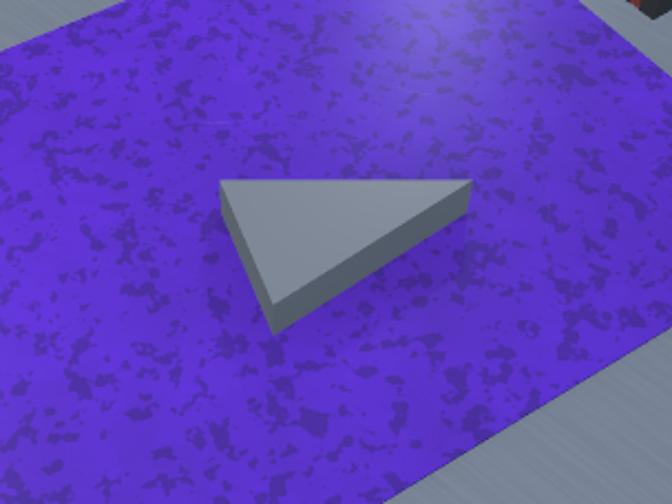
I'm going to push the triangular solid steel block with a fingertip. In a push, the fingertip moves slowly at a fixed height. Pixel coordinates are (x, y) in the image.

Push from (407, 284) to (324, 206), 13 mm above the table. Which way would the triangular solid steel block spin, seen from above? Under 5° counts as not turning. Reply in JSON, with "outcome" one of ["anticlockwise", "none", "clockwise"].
{"outcome": "anticlockwise"}
